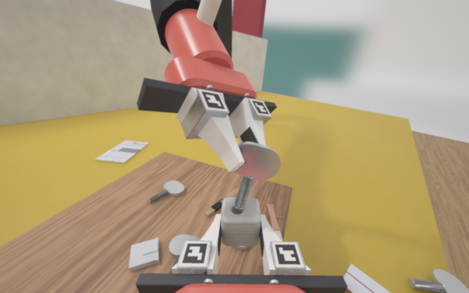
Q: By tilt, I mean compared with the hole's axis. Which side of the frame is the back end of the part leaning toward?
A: Right
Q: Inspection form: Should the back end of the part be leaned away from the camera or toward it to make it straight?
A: The back end should be leaned 3° toward the camera.
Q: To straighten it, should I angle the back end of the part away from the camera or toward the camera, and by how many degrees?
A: Toward the camera, 3 degrees
